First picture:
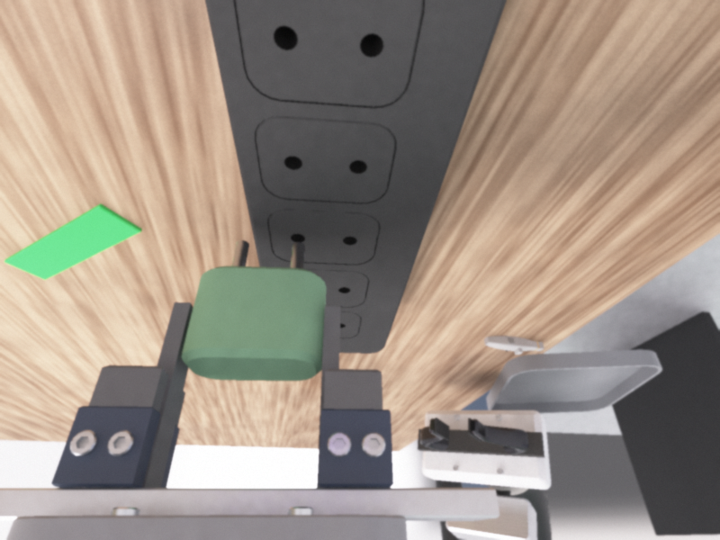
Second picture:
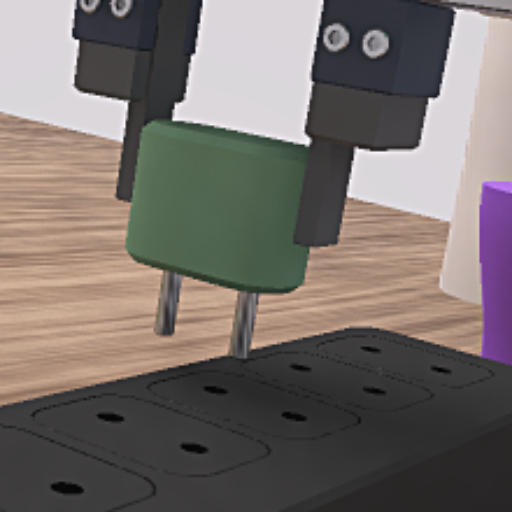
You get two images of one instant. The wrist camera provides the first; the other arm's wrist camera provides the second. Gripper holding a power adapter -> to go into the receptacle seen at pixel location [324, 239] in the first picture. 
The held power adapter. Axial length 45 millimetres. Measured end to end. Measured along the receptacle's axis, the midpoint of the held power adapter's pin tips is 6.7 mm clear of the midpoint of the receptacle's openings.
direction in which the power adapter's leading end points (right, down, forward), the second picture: [-0.15, 0.95, 0.26]
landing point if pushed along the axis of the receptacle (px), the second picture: x=195, y=376
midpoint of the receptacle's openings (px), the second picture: x=254, y=403
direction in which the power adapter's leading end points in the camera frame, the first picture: [-0.01, -0.83, 0.55]
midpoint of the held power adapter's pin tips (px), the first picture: x=271, y=243
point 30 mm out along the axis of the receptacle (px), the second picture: x=279, y=259
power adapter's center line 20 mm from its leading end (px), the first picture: x=264, y=294
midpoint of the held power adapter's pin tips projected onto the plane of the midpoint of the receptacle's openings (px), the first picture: x=273, y=228
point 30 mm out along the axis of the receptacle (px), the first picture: x=320, y=312
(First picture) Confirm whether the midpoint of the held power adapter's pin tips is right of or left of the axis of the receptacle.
left
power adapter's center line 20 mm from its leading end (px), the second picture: x=215, y=253
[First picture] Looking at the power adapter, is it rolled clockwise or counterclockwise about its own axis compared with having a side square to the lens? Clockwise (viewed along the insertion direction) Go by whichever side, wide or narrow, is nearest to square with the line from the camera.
counterclockwise
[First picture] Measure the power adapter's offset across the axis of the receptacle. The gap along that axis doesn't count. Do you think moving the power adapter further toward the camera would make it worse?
Yes
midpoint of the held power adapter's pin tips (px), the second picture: x=200, y=346
